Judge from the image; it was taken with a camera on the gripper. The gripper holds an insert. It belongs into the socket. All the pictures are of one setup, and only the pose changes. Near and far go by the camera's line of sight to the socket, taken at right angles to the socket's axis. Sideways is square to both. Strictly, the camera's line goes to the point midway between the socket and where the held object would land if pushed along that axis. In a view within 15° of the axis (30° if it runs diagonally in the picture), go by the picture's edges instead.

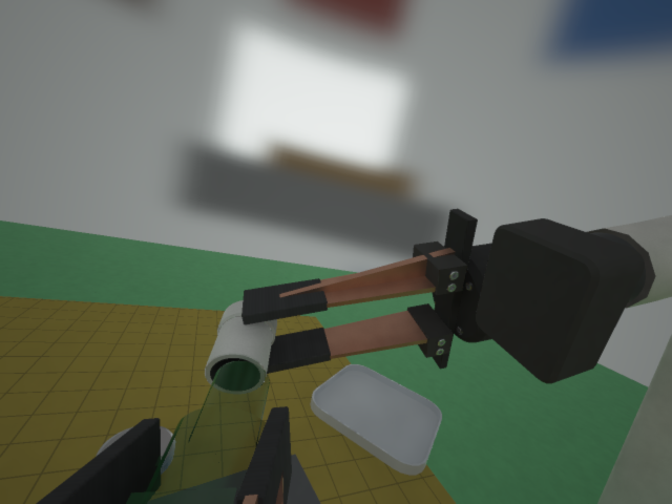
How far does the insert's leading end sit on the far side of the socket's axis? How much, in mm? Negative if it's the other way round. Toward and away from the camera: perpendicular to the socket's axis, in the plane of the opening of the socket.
-10.9
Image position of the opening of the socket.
[235, 375]
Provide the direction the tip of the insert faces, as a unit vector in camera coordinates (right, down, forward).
[-0.03, -0.45, 0.89]
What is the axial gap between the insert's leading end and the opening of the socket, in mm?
9.9

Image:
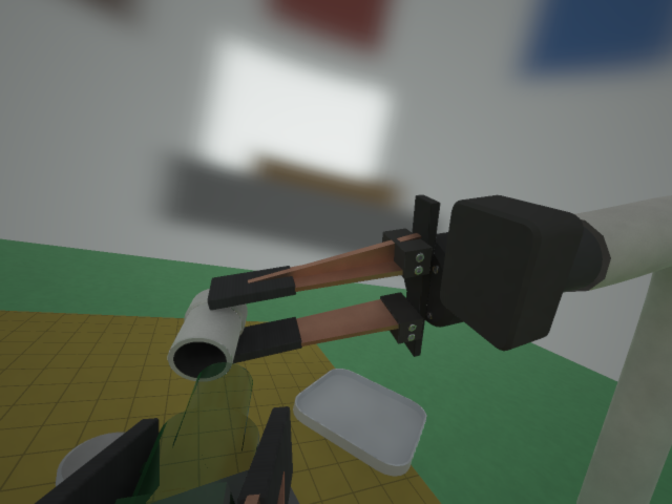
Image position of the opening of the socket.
[200, 360]
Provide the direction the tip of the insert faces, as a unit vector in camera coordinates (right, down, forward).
[-0.12, -0.44, 0.89]
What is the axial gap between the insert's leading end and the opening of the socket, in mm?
13.0

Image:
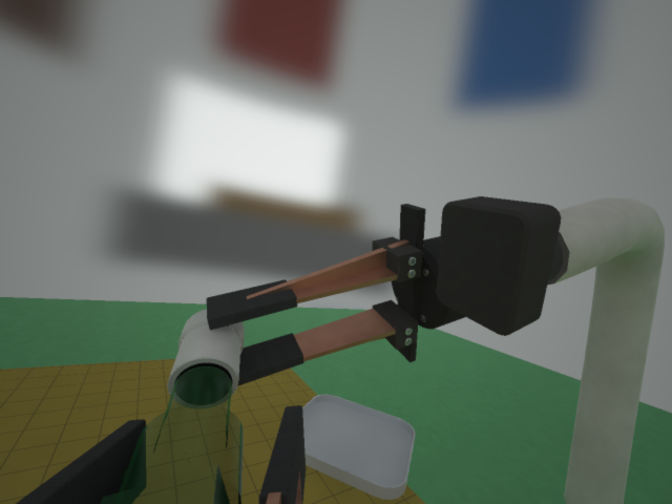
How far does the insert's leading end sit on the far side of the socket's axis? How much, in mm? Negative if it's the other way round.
0.1
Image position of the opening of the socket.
[204, 384]
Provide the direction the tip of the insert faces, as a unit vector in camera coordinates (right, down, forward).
[-0.27, -0.35, 0.90]
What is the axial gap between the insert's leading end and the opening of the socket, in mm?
1.3
